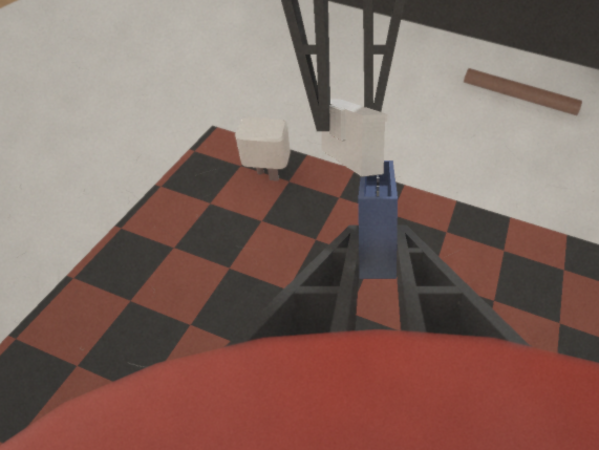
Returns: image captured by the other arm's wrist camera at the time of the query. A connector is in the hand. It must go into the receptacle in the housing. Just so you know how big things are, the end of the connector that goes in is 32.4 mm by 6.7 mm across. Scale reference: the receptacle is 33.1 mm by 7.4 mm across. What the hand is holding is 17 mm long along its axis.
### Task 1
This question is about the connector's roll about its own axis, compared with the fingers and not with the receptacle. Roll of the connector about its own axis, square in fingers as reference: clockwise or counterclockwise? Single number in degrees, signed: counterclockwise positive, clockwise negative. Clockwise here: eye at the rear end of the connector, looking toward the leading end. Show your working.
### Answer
Across its leading end, its midline runs from (339, 162) to (359, 160)
Square in the fingers, that would run from (338, 161) to (360, 162)
So it's rolled about 26° counterclockwise
Answer: 26
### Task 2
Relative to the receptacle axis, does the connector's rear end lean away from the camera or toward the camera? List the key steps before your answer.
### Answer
If it were straight, the connector would be seen about 74° from end-on
It's seen about 75° from end-on
Its rear end leans 75 - 74 = 1° away from the camera, so its leading end points toward the camera
Answer: Away
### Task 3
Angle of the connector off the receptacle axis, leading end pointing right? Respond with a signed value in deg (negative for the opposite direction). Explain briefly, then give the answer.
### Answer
Leading end at (349, 161)
10 mm back along its center line: (349, 129)
If it were straight, that would be at (348, 129)
The difference has a component of 1.0 px right
At about 3.34 px/mm, that's 1.0 / 3.34 = 0.3 mm
Its rear end leans asin(0.3 / 10) = 2° that way, so its leading end points left
Answer: -2
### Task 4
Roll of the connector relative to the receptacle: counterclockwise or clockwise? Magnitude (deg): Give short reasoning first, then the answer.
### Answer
Across its leading end, its midline runs from (339, 162) to (359, 160)
Matched to the receptacle, that would run from (338, 161) to (360, 162)
So it's rolled about 26° counterclockwise
Answer: Counterclockwise, 26°
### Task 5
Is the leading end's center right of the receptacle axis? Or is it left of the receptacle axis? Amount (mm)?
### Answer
Left, 8.4 mm
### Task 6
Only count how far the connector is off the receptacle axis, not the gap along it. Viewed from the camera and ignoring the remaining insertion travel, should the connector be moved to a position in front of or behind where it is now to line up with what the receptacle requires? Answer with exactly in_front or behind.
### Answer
in_front
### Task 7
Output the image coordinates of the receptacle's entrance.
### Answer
(377, 177)
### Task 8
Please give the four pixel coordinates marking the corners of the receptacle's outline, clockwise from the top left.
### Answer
(366, 161), (389, 161), (392, 196), (363, 196)
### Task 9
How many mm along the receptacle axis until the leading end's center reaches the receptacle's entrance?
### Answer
2.9 mm
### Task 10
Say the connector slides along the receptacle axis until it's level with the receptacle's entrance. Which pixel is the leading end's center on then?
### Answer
(349, 170)
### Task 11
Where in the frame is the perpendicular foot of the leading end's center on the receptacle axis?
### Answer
(377, 167)
